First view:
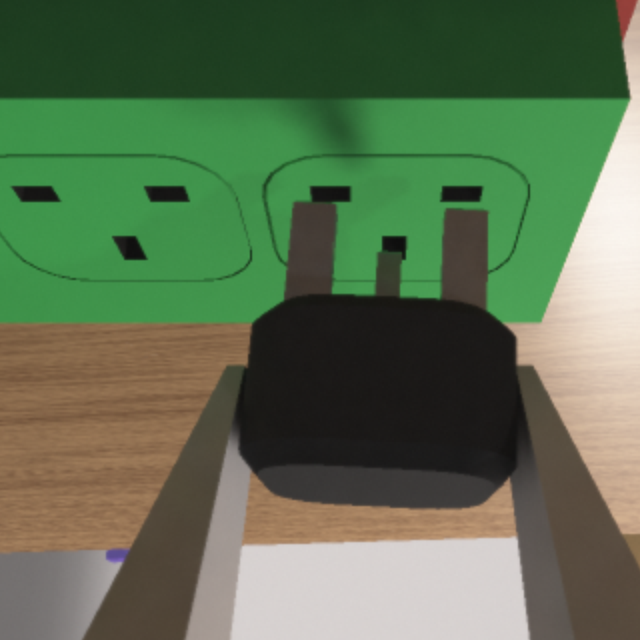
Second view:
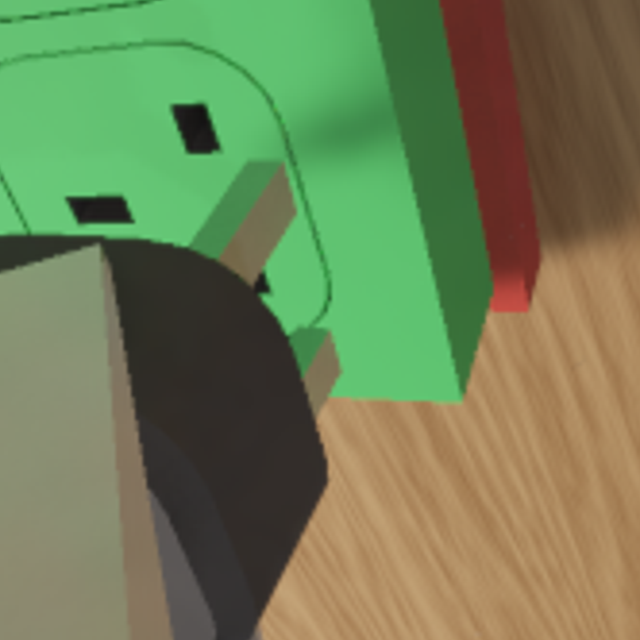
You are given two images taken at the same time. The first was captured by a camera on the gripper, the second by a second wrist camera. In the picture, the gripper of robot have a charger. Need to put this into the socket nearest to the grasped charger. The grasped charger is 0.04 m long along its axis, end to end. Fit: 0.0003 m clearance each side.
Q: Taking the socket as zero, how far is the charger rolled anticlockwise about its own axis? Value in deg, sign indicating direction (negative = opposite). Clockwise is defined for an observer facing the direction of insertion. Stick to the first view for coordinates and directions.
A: 0
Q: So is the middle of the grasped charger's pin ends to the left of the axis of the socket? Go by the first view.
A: Yes
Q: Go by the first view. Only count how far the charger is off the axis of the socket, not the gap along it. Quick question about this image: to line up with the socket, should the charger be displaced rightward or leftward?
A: It should be displaced rightward.
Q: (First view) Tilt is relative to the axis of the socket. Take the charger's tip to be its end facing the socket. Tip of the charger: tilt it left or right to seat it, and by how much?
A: Left by 3°
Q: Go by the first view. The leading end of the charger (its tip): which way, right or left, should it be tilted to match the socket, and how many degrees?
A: Left, 3°
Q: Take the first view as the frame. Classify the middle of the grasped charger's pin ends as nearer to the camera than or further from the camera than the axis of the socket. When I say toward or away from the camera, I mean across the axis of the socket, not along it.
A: Nearer
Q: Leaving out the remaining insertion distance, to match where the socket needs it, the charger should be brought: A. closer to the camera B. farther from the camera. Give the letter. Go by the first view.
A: B
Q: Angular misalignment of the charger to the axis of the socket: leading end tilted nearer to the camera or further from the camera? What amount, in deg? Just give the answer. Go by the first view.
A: Nearer, 5°
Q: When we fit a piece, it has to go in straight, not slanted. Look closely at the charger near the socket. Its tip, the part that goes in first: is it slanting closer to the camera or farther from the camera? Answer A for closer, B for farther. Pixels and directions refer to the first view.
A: A
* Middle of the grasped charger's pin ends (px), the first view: (390, 240)
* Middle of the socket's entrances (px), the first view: (395, 225)
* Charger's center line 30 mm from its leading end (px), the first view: (379, 423)
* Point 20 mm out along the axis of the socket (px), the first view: (396, 326)
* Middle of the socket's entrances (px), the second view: (152, 208)
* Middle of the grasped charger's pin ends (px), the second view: (220, 264)
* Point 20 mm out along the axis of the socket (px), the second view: (91, 323)
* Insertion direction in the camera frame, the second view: [0.37, -0.74, 0.57]
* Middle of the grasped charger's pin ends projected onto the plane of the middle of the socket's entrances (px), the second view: (252, 196)
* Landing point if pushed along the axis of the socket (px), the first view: (389, 179)
